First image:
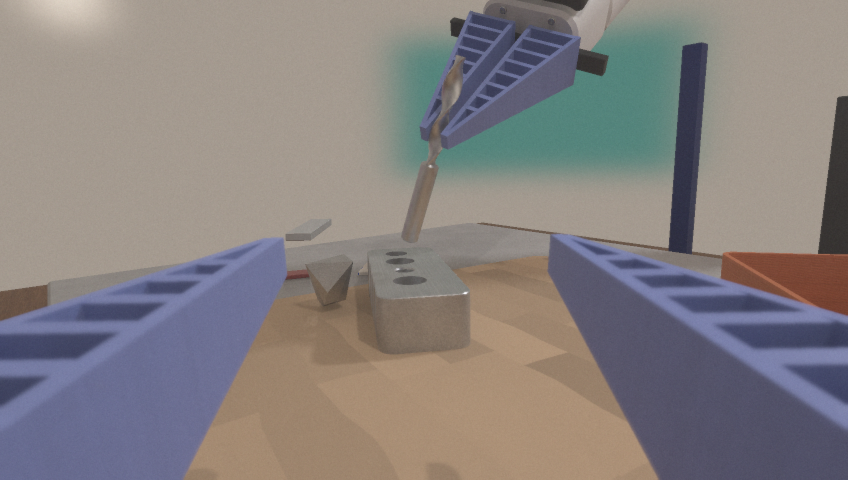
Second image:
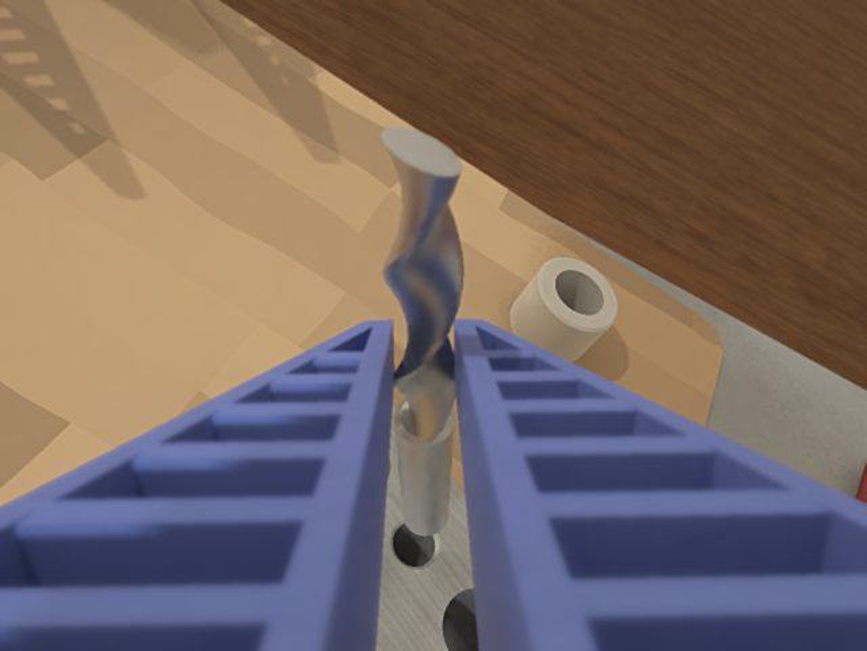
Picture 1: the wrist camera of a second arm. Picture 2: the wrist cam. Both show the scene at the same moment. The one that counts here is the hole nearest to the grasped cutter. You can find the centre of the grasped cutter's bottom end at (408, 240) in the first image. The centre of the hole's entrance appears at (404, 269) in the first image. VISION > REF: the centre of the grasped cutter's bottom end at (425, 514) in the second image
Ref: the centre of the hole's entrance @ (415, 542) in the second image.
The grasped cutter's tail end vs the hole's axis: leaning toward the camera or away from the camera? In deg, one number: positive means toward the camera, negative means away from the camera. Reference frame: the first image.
+12

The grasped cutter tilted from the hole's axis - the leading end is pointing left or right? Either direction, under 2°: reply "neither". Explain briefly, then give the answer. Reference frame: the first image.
Leading end at (408, 240)
50 mm back along its center line: (430, 162)
If it were straight, that would be at (406, 157)
The difference has a component of 23.7 px right
At about 1.7 px/mm, that's 23.7 / 1.7 = 13.9 mm
Its tail end leans asin(13.9 / 50) = 16° that way, so its leading end points left
Final answer: left

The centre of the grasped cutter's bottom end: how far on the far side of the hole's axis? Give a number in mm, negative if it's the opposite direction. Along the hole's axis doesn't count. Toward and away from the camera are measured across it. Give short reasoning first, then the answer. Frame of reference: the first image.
The first image: leading end at (408, 240), hole at (404, 269)
The second image: leading end at (425, 514), hole at (415, 542)
Let g be the gap along the axis, d the offset away from the first image's camera, and s the offset to the right in the first image
s ≈ 3.2 mm
In the first image it looks 18.3 mm out along the axis: 0.97 g + 0.24 d = 18.3
In the second image it looks -3.1 mm across the axis (down is positive): 0.98 d - 0.18 s = -3.1
Solving: g = 19.5 mm, d = -2.6 mm
Final answer: -2.6
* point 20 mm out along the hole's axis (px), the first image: (403, 238)
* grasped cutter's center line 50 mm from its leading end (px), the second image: (424, 413)
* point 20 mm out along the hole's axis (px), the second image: (443, 517)
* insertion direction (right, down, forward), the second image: [-0.35, 0.53, 0.77]
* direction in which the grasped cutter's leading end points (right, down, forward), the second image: [0.00, 0.57, 0.82]
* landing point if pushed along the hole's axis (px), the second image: (399, 539)
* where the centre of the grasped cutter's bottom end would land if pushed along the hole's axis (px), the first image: (409, 270)

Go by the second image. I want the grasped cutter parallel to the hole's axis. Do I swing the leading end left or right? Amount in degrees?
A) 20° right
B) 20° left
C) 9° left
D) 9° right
B

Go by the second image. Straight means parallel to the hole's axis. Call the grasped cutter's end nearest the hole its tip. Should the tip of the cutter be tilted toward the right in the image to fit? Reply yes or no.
no
